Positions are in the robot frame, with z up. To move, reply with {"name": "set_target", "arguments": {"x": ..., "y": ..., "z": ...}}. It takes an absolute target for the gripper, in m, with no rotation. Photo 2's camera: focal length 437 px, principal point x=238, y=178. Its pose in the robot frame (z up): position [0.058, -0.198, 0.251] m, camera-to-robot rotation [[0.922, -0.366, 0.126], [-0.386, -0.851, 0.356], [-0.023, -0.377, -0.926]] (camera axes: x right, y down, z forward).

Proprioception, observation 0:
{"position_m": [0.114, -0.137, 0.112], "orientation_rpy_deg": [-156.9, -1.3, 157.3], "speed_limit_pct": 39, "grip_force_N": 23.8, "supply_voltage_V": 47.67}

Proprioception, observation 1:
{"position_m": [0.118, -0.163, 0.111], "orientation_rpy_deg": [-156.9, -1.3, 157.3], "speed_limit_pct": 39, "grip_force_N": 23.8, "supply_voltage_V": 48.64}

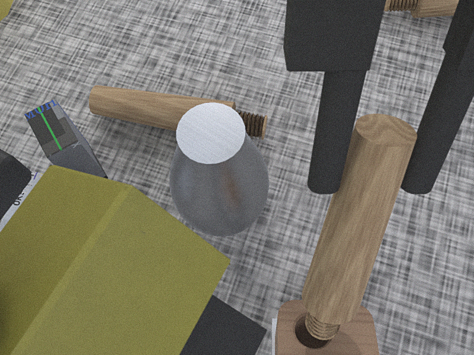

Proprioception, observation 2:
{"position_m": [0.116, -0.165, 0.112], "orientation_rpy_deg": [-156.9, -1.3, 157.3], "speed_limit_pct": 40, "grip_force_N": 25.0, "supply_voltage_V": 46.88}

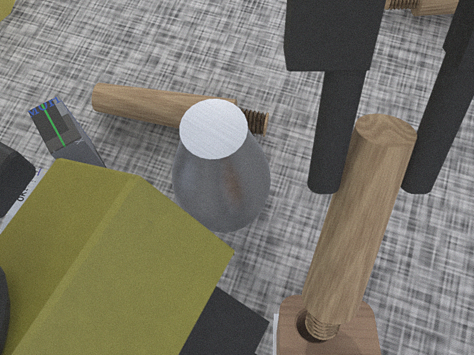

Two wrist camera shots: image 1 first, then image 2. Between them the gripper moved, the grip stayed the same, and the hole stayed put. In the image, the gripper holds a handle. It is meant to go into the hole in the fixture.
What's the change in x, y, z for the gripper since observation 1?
[-0.002, -0.002, 0.001]
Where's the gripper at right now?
[0.116, -0.165, 0.112]
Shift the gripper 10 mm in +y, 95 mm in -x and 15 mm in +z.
{"name": "set_target", "arguments": {"x": 0.021, "y": -0.155, "z": 0.127}}
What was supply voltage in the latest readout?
46.88 V
